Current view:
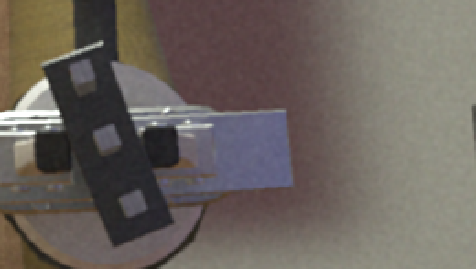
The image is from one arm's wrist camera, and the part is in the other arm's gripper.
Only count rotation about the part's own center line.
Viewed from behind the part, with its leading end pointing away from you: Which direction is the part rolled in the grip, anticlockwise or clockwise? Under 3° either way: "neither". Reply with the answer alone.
clockwise
